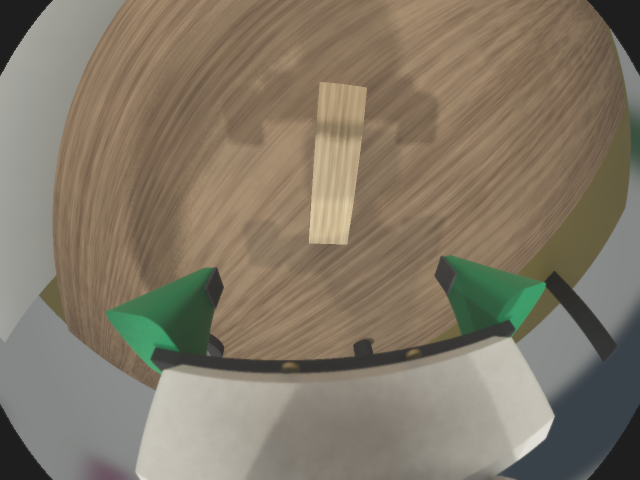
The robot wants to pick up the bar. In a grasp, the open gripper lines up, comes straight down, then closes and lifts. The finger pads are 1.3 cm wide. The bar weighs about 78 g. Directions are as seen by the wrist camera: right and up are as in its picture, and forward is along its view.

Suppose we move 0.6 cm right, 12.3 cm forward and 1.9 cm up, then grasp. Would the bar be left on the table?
No
